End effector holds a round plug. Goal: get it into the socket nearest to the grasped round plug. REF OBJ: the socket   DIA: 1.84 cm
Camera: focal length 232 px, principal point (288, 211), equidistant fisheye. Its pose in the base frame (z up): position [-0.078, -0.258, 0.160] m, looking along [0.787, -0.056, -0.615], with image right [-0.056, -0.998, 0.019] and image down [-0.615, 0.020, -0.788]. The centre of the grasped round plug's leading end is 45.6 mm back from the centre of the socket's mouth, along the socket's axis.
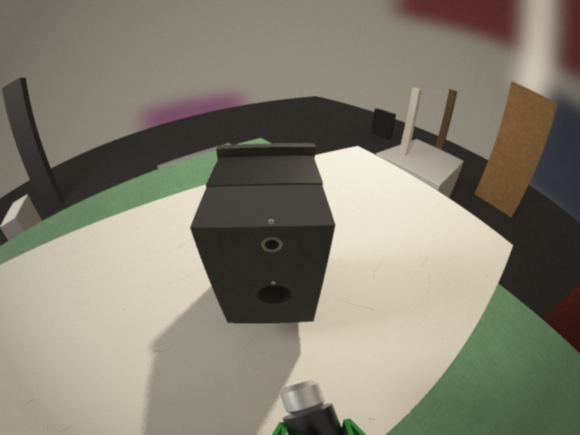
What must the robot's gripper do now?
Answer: Swing the round plug's back end 13.4 deg left and 8.5 deg towards the camera, pivoting on its tip. Shift the round plug 8.8 mm left and 5.1 mm towards the camera. Then slide it straight in.
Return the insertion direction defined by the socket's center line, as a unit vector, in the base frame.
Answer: [1.00, 0.00, 0.00]
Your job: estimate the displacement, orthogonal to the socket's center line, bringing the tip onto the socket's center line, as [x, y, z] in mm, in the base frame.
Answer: [0.0, 8.9, 4.9]
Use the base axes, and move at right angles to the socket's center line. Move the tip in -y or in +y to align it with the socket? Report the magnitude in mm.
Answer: +y, 8.9 mm
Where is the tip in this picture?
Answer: (297, 383)
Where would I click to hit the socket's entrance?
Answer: (274, 295)
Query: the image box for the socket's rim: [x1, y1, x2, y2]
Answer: [256, 285, 292, 303]
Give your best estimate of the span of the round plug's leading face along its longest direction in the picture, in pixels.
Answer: 28 px
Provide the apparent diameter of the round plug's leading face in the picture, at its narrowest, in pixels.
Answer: 1 px
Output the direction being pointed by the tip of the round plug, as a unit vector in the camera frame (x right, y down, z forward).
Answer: [-0.29, -0.70, 0.66]
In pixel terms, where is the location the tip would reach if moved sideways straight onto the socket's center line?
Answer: (277, 382)
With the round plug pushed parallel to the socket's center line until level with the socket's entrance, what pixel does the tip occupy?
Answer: (291, 299)
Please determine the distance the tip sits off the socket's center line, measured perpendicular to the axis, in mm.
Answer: 10.2 mm
